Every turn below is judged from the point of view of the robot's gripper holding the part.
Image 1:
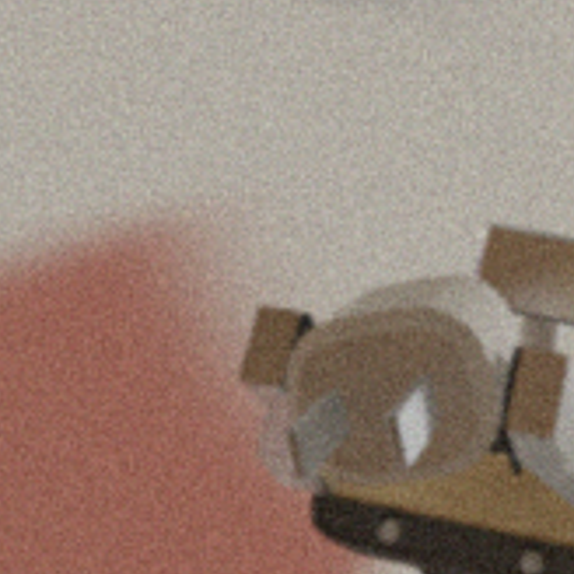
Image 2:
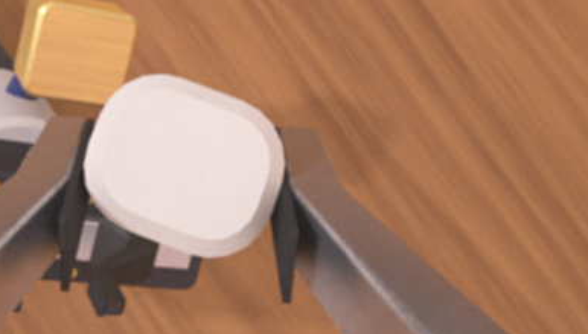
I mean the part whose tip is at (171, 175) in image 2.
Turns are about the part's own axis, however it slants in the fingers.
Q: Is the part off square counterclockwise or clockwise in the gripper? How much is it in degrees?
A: 18° clockwise
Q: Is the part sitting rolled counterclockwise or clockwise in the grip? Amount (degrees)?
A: 18° clockwise
